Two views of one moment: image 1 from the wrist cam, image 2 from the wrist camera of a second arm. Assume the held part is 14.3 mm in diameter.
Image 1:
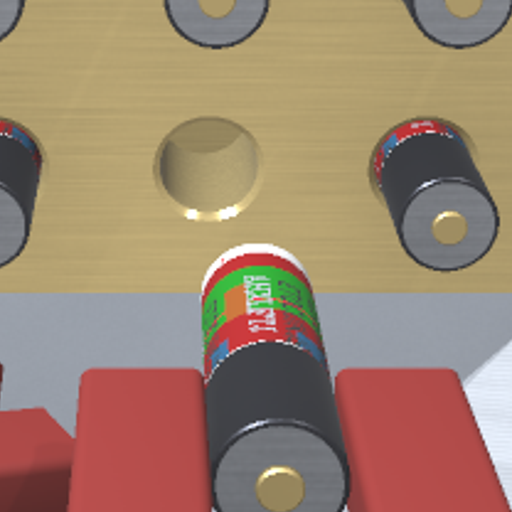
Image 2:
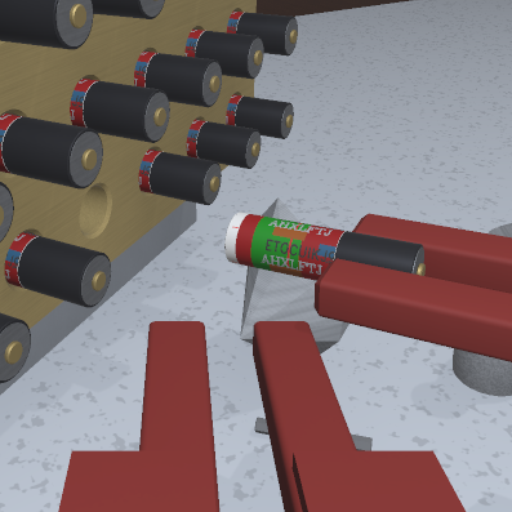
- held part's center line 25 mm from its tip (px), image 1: (266, 378)
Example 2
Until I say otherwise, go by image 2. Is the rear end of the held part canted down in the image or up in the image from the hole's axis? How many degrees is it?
up, 2°
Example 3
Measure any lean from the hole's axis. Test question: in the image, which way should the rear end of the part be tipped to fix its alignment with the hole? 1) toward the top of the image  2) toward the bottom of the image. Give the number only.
2
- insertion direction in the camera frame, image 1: [0.00, -0.33, 0.95]
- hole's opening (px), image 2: (96, 210)
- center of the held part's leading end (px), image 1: (256, 294)
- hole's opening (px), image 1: (208, 169)
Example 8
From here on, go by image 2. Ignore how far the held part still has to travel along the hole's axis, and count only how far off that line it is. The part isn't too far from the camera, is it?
Yes, it is.
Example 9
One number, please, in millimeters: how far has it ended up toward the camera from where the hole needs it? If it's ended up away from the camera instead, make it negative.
-4.5 mm
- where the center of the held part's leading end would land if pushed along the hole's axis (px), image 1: (239, 174)
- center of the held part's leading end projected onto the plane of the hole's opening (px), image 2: (105, 207)
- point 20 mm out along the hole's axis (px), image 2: (154, 224)
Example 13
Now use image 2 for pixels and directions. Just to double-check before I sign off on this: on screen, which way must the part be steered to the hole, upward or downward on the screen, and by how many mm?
Downward, 1.7 mm
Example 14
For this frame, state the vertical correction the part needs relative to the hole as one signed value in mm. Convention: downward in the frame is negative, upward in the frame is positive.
-1.7 mm
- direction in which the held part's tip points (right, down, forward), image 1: [0.01, -0.28, 0.96]
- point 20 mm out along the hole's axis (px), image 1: (213, 219)
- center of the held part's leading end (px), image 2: (235, 237)
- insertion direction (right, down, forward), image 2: [-0.88, -0.20, 0.44]
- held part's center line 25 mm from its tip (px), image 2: (321, 253)
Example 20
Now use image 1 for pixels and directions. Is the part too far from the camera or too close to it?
Too far from the camera, by 1.4 mm.
